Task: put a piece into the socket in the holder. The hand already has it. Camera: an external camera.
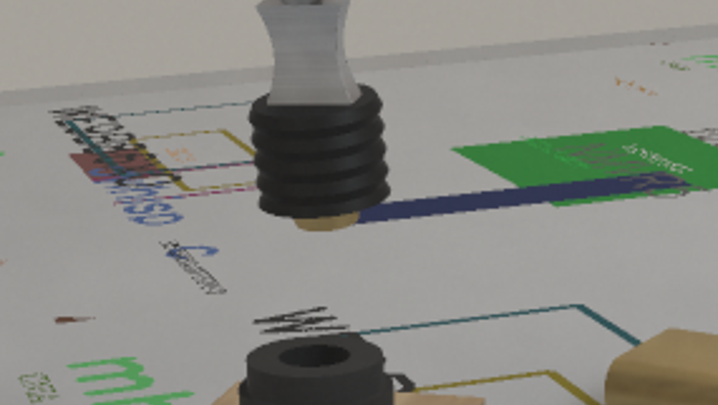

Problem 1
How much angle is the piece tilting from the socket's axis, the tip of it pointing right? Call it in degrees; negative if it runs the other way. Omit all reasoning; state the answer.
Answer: 3
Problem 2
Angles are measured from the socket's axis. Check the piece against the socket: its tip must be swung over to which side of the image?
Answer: Left
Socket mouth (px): [314, 355]
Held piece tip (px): [327, 221]
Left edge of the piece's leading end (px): [296, 224]
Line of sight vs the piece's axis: 71°
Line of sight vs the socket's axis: 73°
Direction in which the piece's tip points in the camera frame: [0.11, 0.94, 0.34]
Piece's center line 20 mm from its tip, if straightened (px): [323, 127]
